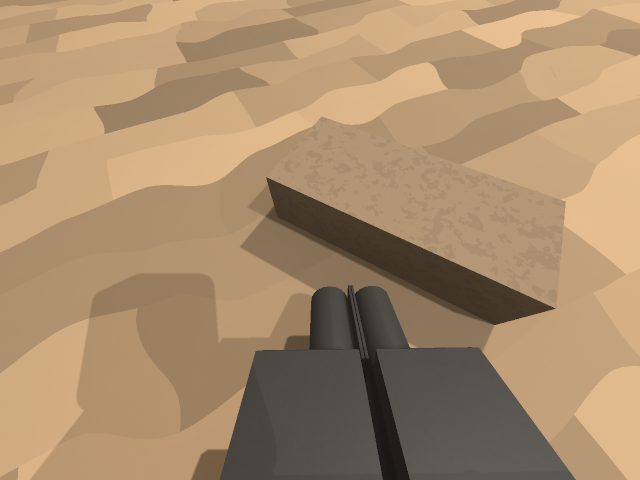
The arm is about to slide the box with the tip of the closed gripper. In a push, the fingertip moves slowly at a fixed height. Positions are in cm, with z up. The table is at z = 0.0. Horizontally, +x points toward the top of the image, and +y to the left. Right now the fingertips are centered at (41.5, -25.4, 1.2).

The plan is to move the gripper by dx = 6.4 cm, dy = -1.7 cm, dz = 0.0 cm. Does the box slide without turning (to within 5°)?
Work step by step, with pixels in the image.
The push goes from (349, 309) to (375, 176).
In the image, it goes mostly up.
The center of mass is at (399, 210).
The push's line passes left of the center of mass.
Pushing up, left of the center of mass, turns it clockwise.
Answer: No

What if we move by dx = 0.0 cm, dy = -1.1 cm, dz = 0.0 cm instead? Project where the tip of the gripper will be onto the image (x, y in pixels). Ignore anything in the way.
(380, 309)

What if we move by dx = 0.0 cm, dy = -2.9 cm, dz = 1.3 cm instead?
(449, 300)
